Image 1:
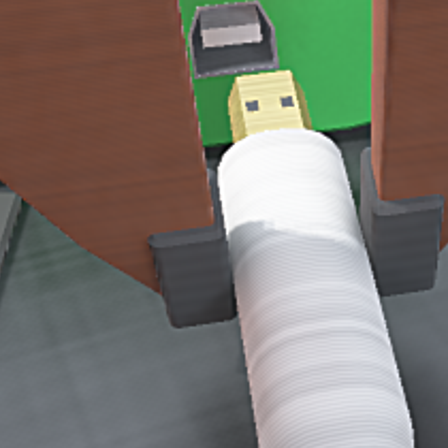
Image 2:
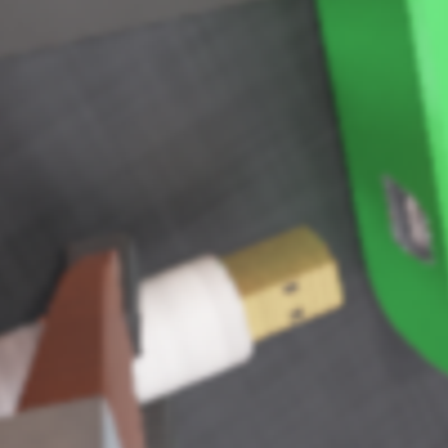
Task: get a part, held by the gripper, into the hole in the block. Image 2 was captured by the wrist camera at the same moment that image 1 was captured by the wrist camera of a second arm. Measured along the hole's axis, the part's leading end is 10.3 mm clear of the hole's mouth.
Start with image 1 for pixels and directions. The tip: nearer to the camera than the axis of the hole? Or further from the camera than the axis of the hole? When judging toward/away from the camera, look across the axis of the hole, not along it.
Further
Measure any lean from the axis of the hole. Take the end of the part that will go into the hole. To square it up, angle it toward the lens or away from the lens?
Away from the lens
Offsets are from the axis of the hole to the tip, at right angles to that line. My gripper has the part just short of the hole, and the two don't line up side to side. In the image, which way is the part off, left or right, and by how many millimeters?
Right, 2.3 mm
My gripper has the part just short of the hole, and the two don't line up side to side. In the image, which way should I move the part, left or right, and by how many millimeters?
Left, 2.3 mm
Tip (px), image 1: (266, 100)
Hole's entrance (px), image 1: (232, 39)
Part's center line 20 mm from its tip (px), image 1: (291, 221)
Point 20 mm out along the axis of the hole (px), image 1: (251, 137)
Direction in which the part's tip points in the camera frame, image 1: [-0.24, -0.67, 0.70]
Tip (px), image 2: (325, 267)
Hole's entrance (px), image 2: (408, 222)
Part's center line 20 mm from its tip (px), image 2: (165, 332)
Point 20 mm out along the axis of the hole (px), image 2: (254, 292)
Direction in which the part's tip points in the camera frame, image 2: [0.92, -0.35, 0.18]
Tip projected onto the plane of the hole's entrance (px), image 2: (402, 232)
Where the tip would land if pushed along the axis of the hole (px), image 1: (256, 52)
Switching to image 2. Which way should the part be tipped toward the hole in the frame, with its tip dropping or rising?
rising
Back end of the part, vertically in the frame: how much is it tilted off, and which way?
2°, up
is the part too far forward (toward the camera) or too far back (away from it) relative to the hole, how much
too far back, 3.0 mm
